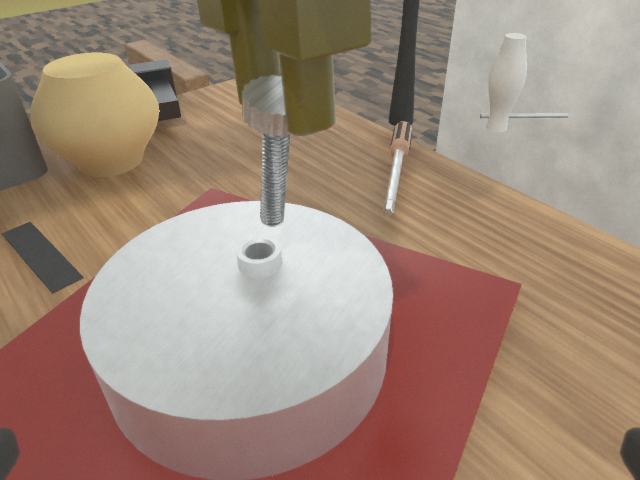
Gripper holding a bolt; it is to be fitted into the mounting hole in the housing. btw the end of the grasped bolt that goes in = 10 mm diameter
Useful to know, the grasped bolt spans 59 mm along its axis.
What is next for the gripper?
Tilt the bolt's tail end 5° to the left and 10° away from the viewer, pivoting on its lower end. Shift the bolt 7 mm to the left and 6 mm toward the viewer. Then slide it straight in.
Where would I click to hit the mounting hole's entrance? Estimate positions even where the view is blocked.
(258, 248)
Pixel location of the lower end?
(272, 219)
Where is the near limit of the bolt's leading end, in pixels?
(272, 227)
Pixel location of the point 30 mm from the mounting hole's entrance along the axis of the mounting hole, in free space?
(251, 187)
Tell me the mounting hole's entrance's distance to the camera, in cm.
21.7 cm
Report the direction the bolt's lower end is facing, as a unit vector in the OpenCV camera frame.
[-0.10, 0.67, 0.73]
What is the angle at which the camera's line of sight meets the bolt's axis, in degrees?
45
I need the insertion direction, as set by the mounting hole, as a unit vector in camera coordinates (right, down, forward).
[0.01, 0.79, 0.62]
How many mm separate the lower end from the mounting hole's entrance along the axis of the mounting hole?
10 mm
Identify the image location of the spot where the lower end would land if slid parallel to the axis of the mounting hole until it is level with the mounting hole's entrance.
(273, 238)
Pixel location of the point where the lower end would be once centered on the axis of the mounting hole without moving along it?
(256, 229)
